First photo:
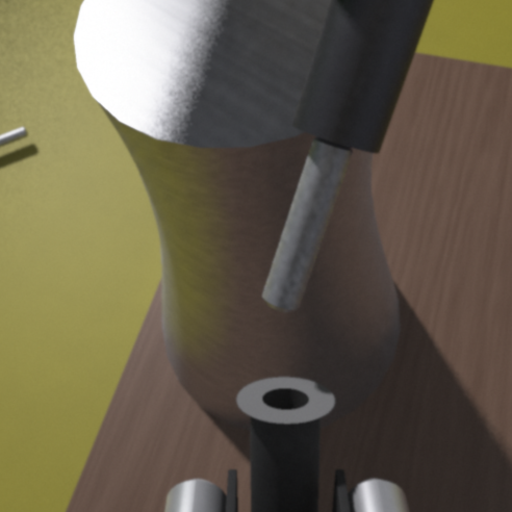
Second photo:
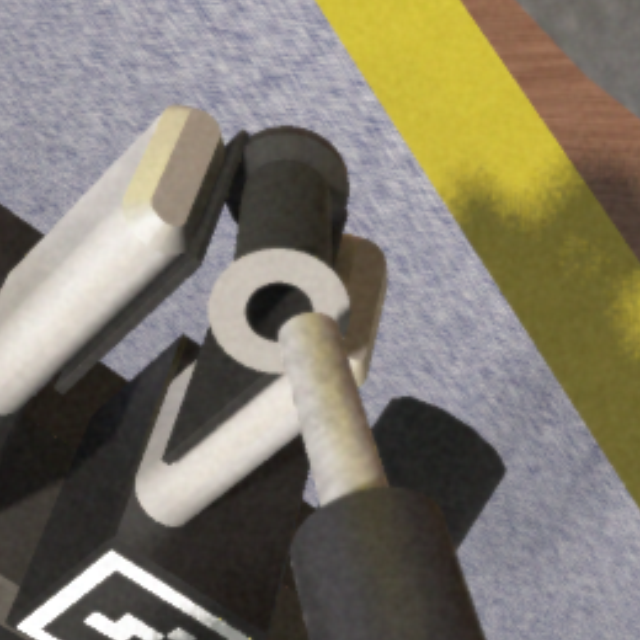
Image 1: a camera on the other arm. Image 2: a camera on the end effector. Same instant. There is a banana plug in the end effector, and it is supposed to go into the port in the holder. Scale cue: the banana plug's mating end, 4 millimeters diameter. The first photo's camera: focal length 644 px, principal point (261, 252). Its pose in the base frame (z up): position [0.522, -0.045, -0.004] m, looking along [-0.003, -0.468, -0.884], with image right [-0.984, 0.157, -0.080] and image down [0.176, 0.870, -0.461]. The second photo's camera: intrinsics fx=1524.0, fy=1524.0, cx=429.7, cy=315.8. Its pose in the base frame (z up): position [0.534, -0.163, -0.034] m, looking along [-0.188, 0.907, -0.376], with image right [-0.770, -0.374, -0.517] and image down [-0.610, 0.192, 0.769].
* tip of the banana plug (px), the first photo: (279, 305)
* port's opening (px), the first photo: (285, 399)
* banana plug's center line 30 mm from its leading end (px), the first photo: (378, 11)
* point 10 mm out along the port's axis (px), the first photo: (286, 305)
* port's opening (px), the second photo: (279, 312)
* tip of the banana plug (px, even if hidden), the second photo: (306, 329)
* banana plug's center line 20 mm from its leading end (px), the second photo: (376, 569)
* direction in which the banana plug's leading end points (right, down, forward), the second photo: [-0.25, -0.65, 0.72]
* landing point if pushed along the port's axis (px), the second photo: (308, 269)
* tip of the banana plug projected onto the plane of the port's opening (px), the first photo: (278, 382)
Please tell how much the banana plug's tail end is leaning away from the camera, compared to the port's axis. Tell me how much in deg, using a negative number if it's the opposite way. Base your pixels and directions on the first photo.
-1.5
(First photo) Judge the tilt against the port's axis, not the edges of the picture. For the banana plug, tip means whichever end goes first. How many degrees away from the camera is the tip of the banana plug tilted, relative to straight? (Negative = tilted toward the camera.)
1.5°
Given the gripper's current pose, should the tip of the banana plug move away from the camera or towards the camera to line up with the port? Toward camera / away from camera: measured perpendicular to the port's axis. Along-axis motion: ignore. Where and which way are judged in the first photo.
towards
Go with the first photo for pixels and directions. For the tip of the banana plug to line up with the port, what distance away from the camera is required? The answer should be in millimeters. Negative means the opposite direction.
-3.9
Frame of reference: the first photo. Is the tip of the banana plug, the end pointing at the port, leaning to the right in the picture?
No
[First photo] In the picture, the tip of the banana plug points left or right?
left
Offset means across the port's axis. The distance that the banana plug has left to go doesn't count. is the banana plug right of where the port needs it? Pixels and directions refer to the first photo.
no
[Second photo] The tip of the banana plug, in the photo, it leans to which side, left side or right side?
left
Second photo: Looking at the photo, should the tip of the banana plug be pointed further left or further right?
It should be pointed further right.
